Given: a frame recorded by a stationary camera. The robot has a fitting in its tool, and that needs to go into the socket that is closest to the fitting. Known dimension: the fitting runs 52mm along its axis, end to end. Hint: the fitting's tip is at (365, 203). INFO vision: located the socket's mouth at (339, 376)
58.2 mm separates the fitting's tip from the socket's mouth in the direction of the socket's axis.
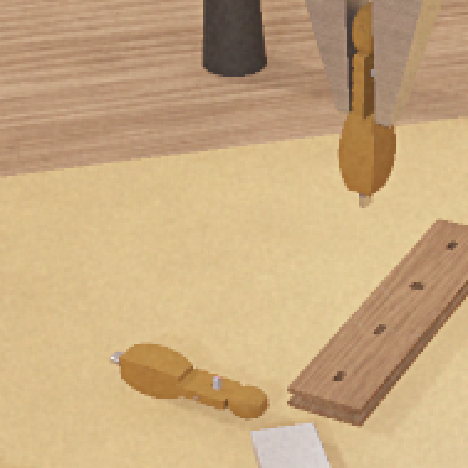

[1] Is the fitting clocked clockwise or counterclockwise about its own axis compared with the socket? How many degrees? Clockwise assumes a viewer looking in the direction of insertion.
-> Unclear from this view: probably between 32° clockwise and 31° counterclockwise. I'd look again from closer, or from another side.
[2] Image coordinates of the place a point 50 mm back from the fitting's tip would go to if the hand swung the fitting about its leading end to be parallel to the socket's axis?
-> (369, 18)
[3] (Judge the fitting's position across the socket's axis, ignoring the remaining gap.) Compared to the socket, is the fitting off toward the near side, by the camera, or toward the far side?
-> Toward the near side, 3.8 mm.
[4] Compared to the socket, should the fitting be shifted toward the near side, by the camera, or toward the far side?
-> Toward the far side, 3.8 mm.
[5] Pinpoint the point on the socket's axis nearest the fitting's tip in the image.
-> (340, 196)
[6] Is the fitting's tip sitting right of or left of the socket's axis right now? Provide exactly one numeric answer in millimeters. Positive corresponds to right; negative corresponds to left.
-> 6.8
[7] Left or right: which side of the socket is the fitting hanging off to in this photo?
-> right
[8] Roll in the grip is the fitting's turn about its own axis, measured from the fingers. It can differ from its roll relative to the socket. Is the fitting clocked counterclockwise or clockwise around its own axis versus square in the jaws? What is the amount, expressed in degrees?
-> Hard to tell from this view: somewhere between 50° clockwise and 12° counterclockwise. A closer look or another angle would help.
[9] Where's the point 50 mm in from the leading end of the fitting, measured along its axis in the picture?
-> (371, 16)
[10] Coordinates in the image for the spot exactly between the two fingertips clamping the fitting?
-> (368, 117)
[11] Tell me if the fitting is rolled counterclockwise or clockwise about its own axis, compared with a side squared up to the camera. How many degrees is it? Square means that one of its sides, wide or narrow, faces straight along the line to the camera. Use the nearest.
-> Unclear from this view: somewhere between 68° clockwise and 6° clockwise. I'd look again from closer, or from another side.
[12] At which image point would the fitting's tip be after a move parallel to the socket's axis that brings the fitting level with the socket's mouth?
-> (362, 384)
